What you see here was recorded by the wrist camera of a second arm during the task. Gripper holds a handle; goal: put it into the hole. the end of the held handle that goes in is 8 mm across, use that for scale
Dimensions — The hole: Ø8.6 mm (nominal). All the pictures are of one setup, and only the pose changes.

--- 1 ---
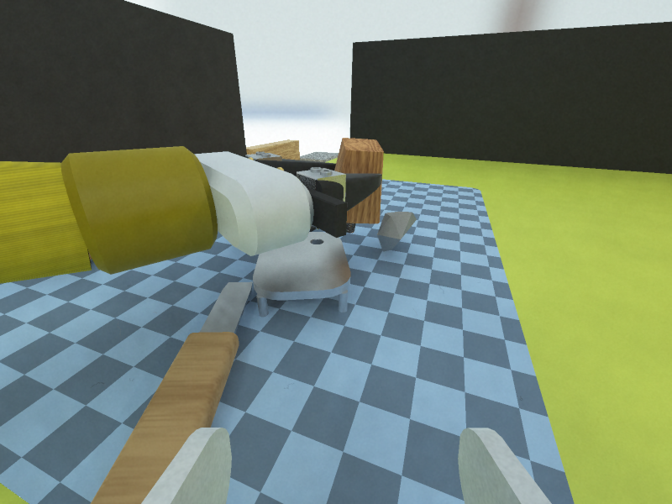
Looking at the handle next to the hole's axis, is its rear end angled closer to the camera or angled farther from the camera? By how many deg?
11.5° closer
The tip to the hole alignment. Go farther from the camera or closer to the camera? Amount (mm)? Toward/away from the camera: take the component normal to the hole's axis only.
18.1 mm closer
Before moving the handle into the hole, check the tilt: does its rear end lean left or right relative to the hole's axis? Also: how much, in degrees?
4.6° right
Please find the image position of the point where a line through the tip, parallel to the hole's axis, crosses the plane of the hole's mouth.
(349, 231)
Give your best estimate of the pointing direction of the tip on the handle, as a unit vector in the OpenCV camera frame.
[-0.09, 0.79, 0.60]

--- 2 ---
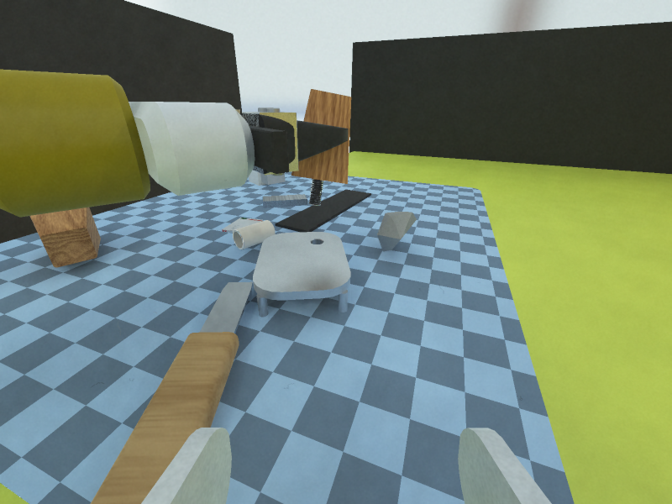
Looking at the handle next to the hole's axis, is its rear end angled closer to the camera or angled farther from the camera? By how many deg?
7.7° farther
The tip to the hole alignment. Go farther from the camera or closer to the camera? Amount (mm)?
0.8 mm farther
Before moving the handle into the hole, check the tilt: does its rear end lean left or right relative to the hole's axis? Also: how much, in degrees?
8.9° right
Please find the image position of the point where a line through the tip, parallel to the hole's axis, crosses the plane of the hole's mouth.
(315, 242)
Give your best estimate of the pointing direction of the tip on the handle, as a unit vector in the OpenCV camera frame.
[-0.16, 0.94, 0.29]

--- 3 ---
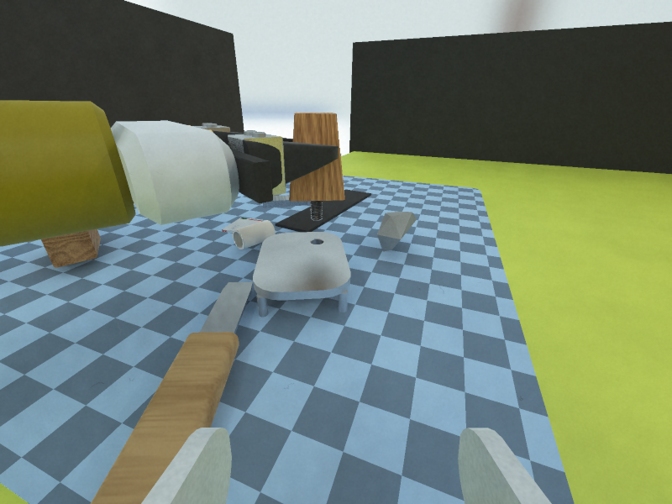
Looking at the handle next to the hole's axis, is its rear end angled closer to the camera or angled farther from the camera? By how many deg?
0.0°
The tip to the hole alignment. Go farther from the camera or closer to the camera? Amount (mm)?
0.0 mm
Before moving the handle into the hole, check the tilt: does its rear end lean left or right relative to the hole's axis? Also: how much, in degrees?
0.0°
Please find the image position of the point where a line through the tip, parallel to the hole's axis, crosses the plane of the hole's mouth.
(317, 241)
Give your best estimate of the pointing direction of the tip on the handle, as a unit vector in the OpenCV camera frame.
[-0.01, 0.90, 0.43]

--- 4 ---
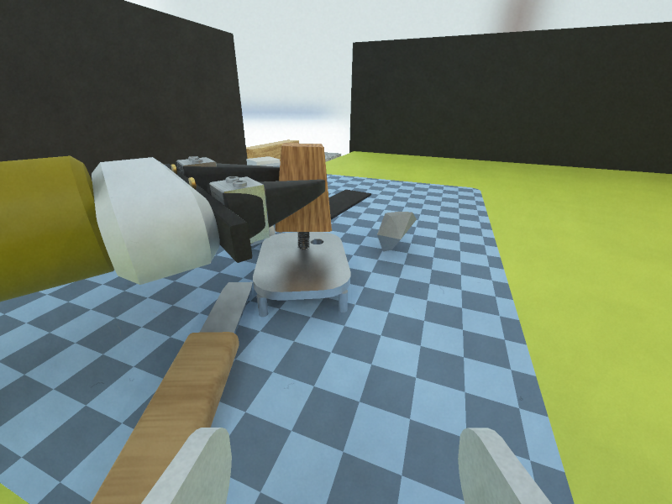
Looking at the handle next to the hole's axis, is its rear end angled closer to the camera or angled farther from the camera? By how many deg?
2.0° farther
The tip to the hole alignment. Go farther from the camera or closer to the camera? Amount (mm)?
9.8 mm farther
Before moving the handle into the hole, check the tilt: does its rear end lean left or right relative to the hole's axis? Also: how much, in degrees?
1.5° right
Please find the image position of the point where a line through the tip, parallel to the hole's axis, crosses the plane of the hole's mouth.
(303, 248)
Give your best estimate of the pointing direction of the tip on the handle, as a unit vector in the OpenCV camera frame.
[-0.04, 0.92, 0.40]

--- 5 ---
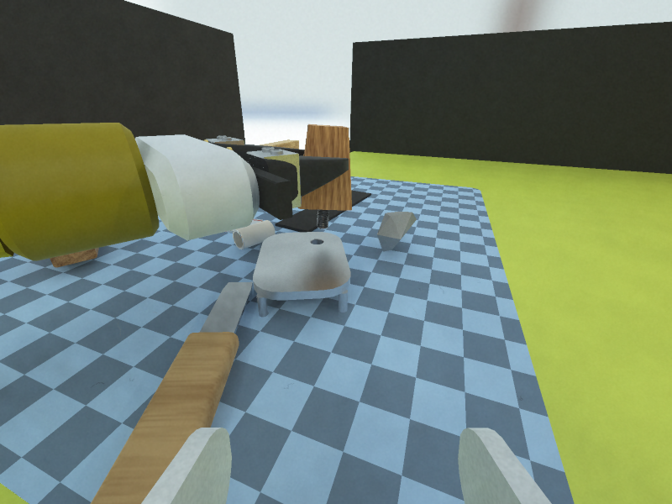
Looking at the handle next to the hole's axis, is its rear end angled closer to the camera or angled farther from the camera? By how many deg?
1.8° farther
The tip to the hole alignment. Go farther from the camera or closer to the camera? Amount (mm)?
1.5 mm closer
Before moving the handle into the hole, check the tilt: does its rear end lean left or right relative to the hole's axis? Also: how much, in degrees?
3.0° right
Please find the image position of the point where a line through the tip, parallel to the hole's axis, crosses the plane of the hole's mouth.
(322, 240)
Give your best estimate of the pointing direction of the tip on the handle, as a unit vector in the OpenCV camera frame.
[-0.06, 0.91, 0.40]

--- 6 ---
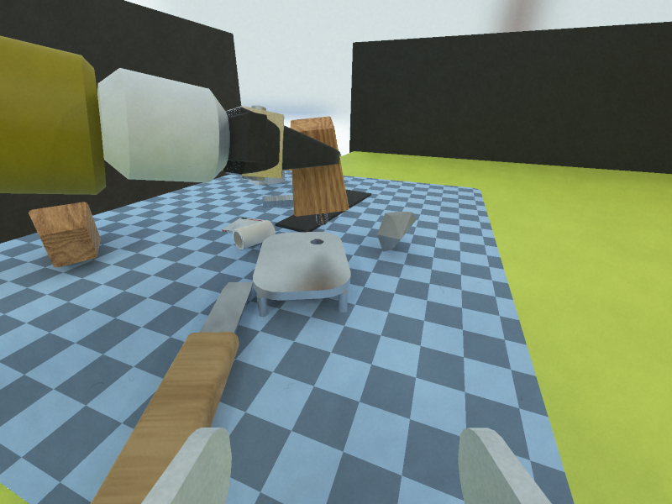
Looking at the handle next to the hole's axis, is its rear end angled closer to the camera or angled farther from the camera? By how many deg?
12.6° closer
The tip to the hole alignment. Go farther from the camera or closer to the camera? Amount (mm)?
1.6 mm closer
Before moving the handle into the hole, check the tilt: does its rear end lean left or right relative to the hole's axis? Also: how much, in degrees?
5.1° left
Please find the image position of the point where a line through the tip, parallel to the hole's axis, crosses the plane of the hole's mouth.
(322, 240)
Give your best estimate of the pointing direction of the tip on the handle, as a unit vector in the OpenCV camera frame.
[0.06, 0.78, 0.62]

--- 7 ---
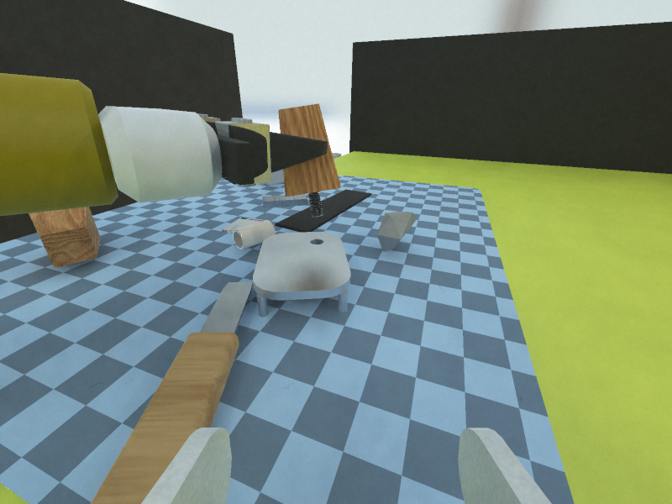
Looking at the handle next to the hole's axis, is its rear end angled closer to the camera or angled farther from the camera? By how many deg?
8.1° farther
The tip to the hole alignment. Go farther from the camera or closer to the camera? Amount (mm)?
2.4 mm farther
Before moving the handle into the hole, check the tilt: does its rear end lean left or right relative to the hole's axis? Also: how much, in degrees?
8.8° left
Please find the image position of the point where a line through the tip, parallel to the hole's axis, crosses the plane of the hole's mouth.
(318, 243)
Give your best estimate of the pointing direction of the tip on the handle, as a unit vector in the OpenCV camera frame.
[0.15, 0.94, 0.31]

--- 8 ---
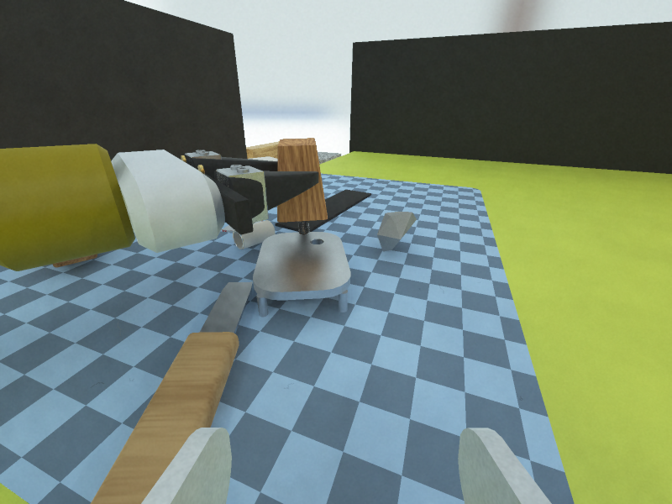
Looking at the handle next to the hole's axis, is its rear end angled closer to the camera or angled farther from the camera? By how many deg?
4.7° closer
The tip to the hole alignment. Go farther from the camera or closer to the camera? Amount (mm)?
15.1 mm closer
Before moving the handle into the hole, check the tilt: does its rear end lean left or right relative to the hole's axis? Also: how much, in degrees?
1.9° left
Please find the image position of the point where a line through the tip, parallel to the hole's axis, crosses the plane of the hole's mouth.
(304, 233)
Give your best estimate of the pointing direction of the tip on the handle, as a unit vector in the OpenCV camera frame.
[0.01, 0.86, 0.51]
